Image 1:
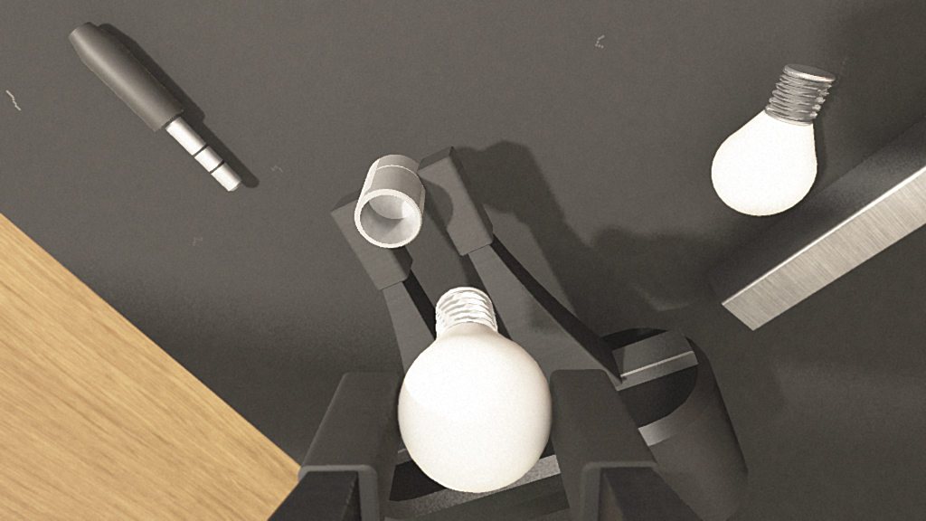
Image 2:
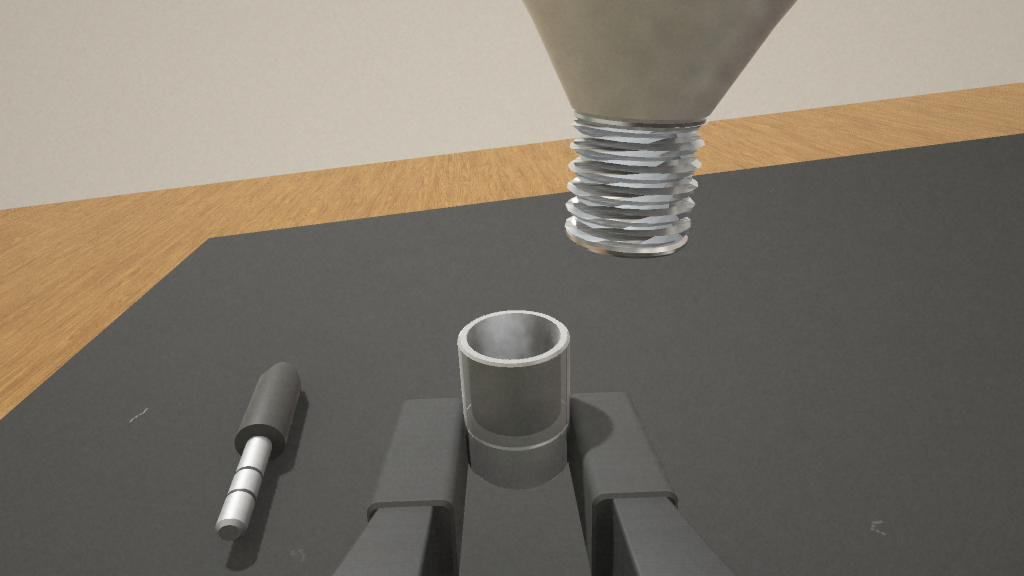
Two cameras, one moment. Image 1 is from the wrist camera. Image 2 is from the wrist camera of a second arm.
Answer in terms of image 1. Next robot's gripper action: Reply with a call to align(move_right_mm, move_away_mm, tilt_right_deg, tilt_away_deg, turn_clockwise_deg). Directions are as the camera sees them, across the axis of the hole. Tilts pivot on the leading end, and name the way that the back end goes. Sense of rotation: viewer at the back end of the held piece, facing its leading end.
align(-21.3, -9.2, -3, 2, 0)

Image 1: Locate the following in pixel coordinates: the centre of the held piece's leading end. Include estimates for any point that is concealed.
(464, 308)

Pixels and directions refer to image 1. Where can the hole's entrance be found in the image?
(388, 220)

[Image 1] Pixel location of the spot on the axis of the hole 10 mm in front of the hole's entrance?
(383, 239)

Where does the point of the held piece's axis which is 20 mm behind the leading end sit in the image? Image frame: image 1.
(470, 366)

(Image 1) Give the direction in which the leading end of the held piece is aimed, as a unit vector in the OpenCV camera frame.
[-0.06, -0.52, 0.85]

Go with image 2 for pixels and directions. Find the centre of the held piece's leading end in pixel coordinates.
(625, 237)

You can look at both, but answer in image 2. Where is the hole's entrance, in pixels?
(513, 334)

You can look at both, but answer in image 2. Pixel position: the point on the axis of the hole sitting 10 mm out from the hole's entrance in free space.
(511, 276)

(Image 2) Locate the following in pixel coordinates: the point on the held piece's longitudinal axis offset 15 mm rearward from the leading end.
(640, 99)

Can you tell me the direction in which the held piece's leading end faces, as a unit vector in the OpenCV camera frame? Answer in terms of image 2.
[-0.03, 0.91, 0.41]

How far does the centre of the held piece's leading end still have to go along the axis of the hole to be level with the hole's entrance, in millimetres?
22.7 mm

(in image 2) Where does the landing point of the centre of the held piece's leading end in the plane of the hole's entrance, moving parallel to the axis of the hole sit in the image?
(617, 403)

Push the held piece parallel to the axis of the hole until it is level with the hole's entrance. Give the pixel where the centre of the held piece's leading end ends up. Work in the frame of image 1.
(463, 256)

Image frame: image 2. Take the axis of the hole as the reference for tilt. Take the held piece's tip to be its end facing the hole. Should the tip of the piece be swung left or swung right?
It should be swung right.

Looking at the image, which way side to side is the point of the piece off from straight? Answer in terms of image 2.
Left
